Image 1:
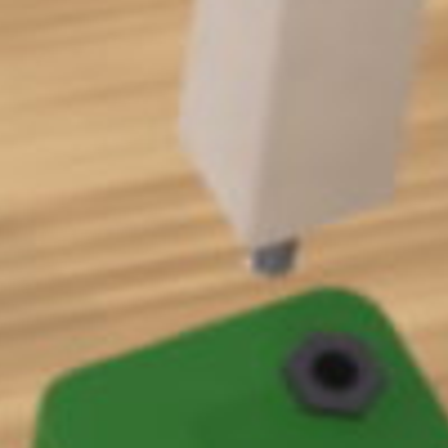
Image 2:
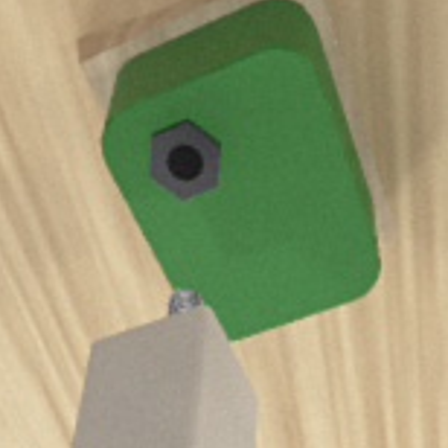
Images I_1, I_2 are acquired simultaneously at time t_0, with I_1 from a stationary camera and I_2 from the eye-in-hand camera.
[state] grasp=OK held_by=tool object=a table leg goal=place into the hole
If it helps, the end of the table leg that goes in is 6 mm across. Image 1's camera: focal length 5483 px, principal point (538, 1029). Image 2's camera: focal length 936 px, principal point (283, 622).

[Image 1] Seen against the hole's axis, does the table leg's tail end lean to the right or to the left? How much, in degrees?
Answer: 2 degrees left
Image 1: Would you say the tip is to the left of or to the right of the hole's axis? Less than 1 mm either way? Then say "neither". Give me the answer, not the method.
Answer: Left
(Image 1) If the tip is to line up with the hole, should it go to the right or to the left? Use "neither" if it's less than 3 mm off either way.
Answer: Right
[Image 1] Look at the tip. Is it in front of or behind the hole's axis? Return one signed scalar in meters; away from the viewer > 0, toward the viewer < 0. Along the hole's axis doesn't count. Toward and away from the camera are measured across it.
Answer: -0.0039
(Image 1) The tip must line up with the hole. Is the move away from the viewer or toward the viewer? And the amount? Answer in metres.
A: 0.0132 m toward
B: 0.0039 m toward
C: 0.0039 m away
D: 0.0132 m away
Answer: C
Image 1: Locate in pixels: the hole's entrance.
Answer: (335, 370)
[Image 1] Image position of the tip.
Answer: (270, 259)
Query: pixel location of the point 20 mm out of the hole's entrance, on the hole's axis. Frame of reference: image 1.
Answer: (357, 276)
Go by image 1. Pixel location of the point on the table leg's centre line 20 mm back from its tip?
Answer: (286, 156)
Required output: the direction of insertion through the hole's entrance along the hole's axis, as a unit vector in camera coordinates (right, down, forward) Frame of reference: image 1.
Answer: [-0.17, 0.47, 0.86]
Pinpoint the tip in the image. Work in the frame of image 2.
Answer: (186, 302)
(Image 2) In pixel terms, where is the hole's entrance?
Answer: (185, 163)
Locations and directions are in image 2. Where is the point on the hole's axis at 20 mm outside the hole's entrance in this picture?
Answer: (177, 223)
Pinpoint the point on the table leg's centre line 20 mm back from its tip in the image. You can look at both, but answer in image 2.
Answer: (176, 381)
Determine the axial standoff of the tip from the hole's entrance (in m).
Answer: 0.0243
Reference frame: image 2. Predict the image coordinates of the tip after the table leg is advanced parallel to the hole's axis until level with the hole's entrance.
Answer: (193, 226)
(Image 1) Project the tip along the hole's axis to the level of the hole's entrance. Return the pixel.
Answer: (245, 375)
